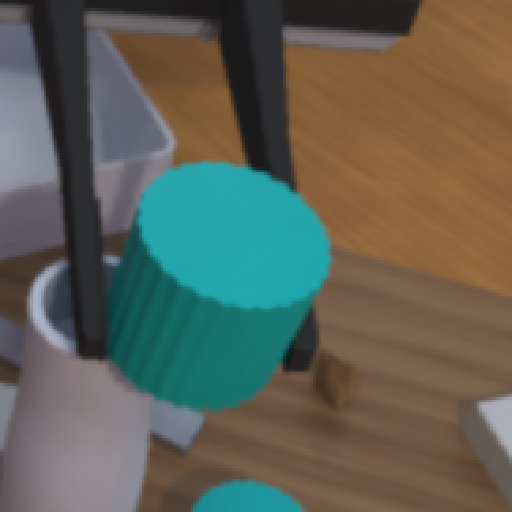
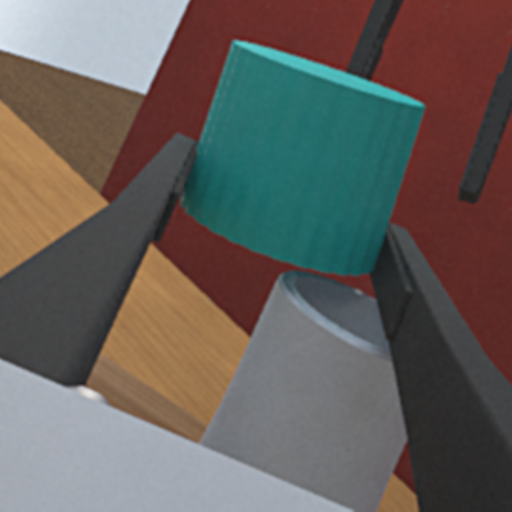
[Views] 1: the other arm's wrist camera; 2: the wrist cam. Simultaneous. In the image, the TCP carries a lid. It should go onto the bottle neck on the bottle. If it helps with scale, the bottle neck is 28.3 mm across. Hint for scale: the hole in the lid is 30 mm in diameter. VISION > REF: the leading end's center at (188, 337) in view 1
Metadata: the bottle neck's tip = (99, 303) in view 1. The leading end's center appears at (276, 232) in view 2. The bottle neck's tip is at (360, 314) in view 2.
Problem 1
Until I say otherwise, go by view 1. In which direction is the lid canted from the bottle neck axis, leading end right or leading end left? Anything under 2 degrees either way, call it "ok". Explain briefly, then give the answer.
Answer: Leading end at (188, 337)
20 mm back along its center line: (220, 265)
If it were straight, that would be at (207, 263)
The difference has a component of 12.7 px right
At about 5.65 px/mm, that's 12.7 / 5.65 = 2.2 mm
Its upper end leans asin(2.2 / 20) = 6° that way, so its leading end points left
Answer: Left
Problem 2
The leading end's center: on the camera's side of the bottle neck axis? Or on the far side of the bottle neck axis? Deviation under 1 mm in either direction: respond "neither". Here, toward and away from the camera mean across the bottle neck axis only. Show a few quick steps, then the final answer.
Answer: View 1: leading end at (188, 337), bottle neck at (99, 303)
View 2: leading end at (276, 232), bottle neck at (360, 314)
Let g be the gap along the axis, d the offset away from view 1's camera, and s the offset to the right in view 1
s ≈ 18.3 mm
In view 1 it looks -3.7 mm out along the axis: 0.68 g + 0.73 d - 0.04 s = -3.7
In view 2 it looks 5.4 mm out along the axis: 0.97 g - 0.26 d = 5.4
Solving: g = 3.6 mm, d = -7.4 mm
Answer: Camera's side
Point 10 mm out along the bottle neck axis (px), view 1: (105, 268)
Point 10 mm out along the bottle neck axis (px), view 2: (386, 256)
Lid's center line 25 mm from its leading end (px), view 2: (322, 91)
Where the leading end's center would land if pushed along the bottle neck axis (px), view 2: (267, 251)
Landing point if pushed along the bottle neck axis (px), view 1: (185, 350)
